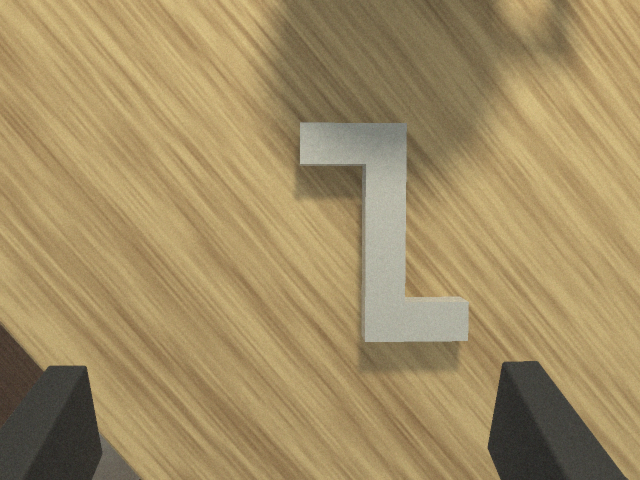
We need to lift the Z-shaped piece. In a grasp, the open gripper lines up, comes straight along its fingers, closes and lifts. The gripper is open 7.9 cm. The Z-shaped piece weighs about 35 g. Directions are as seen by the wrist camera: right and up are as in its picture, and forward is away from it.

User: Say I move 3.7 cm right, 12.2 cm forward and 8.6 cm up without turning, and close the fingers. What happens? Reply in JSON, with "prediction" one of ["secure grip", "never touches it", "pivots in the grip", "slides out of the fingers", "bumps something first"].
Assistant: {"prediction": "never touches it"}

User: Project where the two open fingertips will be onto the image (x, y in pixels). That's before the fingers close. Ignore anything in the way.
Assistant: (303, 112) and (494, 114)
